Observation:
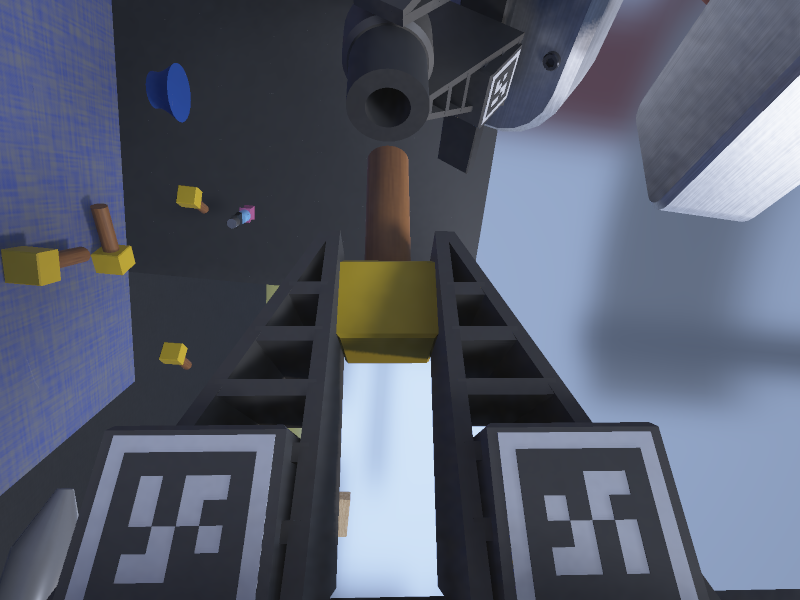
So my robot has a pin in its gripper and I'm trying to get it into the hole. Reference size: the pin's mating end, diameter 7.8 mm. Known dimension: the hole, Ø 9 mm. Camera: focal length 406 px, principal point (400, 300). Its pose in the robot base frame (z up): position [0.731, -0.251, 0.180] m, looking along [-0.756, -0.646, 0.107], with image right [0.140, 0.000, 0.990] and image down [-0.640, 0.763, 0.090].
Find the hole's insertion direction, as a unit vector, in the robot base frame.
[0.24, -0.97, -0.05]

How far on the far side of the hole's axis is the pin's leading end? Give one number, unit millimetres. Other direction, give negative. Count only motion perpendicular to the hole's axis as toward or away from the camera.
+3

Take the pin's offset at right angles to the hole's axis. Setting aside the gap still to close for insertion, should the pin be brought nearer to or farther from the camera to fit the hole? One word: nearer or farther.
nearer

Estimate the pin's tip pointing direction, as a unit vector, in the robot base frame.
[0.27, -0.96, -0.05]

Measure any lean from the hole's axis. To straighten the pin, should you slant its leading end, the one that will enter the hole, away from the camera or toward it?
away

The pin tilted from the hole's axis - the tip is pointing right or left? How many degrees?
0°

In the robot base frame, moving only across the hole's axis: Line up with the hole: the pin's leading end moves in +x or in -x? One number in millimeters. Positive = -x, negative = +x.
-2
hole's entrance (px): (387, 108)
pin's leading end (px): (387, 161)
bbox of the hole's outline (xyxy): [364, 87, 410, 127]
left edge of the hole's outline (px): (364, 108)
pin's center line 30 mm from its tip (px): (387, 306)
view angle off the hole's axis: 39°
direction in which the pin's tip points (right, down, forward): [-0.01, -0.91, 0.41]
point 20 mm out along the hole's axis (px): (387, 187)
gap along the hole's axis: 11 mm
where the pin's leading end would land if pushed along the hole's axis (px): (388, 119)
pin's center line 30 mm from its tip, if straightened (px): (387, 303)
